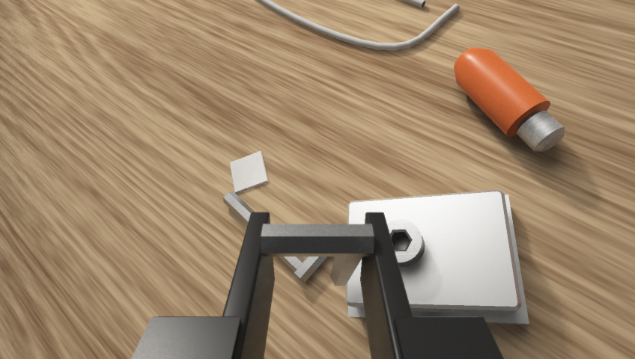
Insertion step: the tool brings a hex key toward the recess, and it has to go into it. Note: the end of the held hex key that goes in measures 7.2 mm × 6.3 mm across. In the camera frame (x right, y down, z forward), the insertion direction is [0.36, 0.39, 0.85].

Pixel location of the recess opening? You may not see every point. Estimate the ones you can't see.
[399, 240]
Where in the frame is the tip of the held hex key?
[340, 276]
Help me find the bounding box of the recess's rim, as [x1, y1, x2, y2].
[389, 231, 409, 249]
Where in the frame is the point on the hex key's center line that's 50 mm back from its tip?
[352, 246]
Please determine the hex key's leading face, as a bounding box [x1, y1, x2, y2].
[331, 269, 348, 284]
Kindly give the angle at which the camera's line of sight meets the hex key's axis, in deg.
8°
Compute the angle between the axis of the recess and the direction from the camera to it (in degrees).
17°
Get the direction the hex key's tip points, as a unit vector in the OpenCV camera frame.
[0.00, 0.39, 0.92]
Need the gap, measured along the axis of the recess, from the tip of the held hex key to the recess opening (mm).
3.1 mm
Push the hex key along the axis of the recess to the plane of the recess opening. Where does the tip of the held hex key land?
[342, 278]
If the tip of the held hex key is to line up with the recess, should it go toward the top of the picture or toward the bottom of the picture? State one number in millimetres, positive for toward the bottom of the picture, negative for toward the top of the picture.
-12.1
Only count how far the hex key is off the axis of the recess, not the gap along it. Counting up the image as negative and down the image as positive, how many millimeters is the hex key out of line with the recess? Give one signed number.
+12.1 mm
